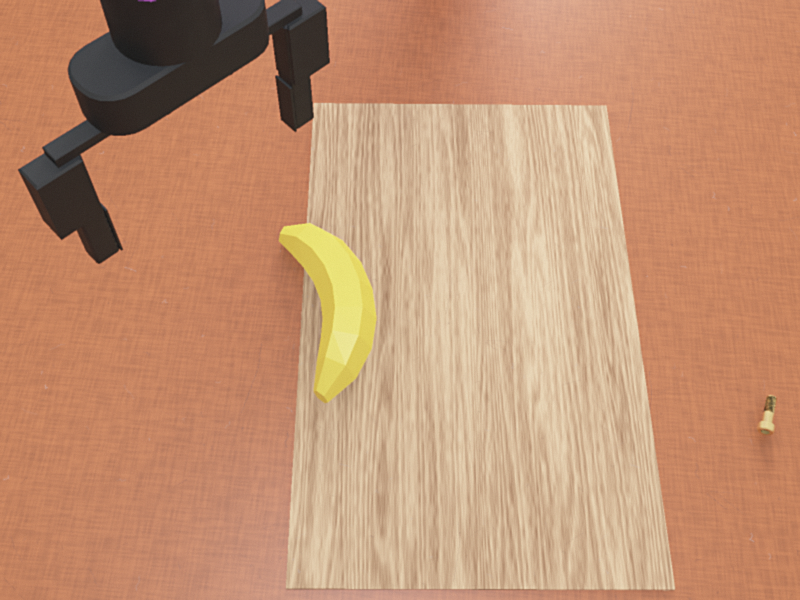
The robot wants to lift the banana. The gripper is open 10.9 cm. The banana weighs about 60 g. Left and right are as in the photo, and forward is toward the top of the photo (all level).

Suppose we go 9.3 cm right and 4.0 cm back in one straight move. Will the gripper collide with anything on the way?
No
